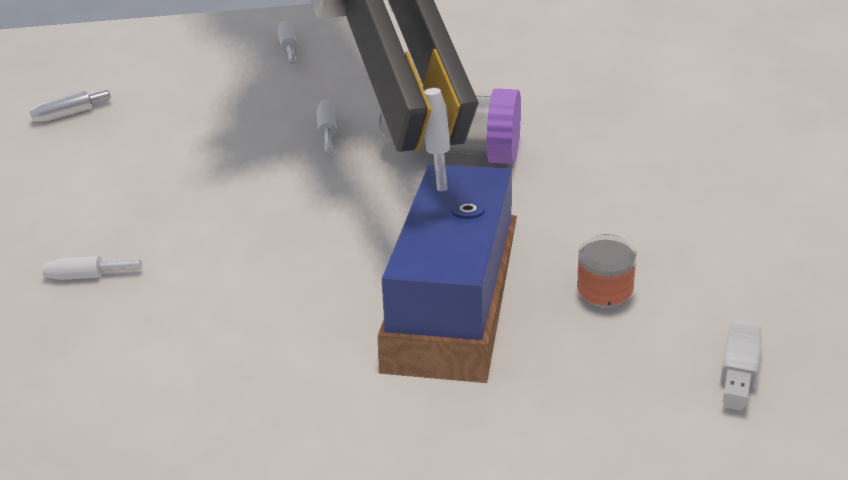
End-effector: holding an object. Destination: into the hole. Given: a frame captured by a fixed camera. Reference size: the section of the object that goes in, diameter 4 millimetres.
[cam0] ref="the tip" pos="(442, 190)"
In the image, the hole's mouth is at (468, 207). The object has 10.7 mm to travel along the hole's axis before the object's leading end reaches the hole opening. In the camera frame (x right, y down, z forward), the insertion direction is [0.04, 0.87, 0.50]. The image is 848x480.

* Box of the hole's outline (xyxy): [462, 205, 473, 210]
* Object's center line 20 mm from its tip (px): (437, 143)
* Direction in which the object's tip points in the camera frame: [0.10, 0.85, 0.52]
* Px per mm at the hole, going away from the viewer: 1.2
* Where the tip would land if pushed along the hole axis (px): (443, 214)
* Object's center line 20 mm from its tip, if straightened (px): (441, 143)

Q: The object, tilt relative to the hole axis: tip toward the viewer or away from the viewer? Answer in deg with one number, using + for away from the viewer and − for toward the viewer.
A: 2

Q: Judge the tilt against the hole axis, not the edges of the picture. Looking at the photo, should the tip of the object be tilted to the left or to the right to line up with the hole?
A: To the left.

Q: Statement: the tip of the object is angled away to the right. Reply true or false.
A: true

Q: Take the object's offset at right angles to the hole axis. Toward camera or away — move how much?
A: 5 mm away from the camera.

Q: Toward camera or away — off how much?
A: 5 mm toward the camera.
